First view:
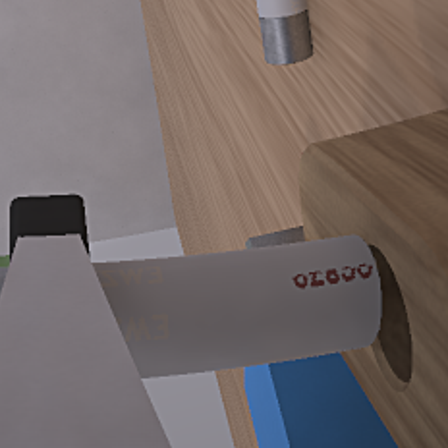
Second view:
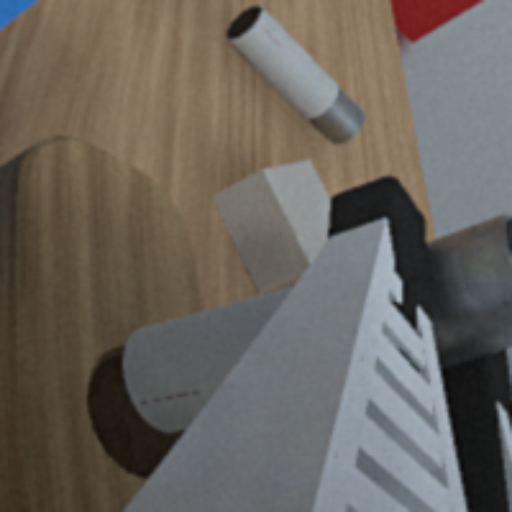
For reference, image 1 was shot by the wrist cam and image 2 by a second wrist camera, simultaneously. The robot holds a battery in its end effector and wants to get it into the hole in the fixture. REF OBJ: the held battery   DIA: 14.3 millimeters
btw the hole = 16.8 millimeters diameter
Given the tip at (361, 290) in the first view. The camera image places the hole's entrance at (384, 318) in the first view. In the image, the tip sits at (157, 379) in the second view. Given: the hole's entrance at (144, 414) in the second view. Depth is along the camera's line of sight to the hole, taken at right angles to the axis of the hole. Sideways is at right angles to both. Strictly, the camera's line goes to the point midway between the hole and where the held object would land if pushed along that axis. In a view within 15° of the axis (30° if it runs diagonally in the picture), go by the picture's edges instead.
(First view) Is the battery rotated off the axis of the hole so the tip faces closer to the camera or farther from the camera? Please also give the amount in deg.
Farther, 7°
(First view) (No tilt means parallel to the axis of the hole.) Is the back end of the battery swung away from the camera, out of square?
No
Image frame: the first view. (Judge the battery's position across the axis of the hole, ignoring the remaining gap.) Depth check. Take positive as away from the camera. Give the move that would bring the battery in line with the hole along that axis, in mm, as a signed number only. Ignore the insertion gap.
-3
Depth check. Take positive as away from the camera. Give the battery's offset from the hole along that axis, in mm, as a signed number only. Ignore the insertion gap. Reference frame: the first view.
+3
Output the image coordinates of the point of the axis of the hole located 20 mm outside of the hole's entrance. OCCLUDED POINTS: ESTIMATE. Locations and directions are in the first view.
(219, 359)
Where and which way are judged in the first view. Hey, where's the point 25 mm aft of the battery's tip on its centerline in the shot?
(160, 317)
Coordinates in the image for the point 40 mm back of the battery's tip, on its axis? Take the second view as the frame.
(447, 301)
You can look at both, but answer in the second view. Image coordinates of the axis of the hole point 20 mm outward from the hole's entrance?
(264, 373)
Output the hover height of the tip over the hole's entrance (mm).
1 mm
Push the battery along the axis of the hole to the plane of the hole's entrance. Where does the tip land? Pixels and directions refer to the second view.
(151, 381)
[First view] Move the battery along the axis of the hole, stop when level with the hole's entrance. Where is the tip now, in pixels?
(369, 288)
